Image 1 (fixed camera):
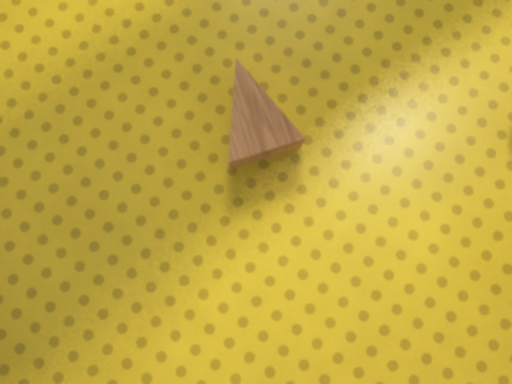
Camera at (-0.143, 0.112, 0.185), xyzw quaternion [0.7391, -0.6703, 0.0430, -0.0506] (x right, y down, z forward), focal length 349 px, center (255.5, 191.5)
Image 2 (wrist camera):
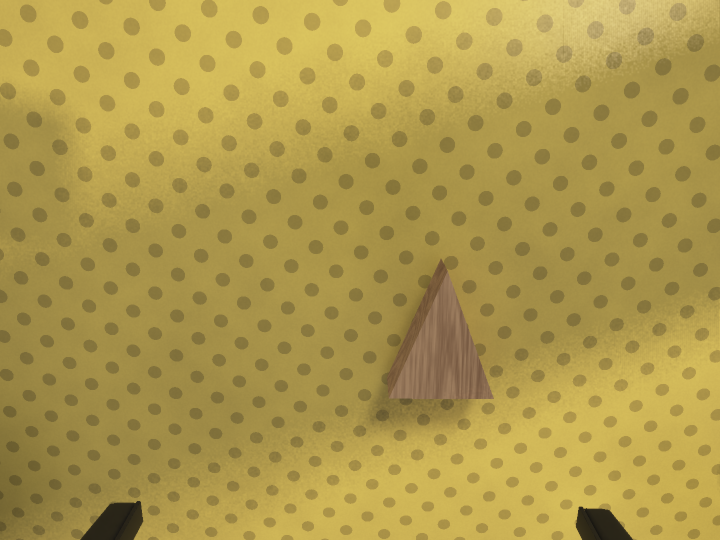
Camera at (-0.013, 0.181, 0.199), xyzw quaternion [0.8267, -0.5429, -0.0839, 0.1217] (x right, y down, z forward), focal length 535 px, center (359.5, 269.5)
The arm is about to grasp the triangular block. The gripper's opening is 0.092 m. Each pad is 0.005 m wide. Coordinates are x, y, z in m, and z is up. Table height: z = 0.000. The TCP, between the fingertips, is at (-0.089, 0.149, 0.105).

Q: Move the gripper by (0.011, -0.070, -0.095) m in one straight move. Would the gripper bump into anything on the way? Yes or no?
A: Yes

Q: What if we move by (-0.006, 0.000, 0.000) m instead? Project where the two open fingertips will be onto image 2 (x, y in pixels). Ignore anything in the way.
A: (132, 530) and (561, 536)

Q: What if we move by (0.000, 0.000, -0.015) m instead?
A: (168, 467) and (555, 472)
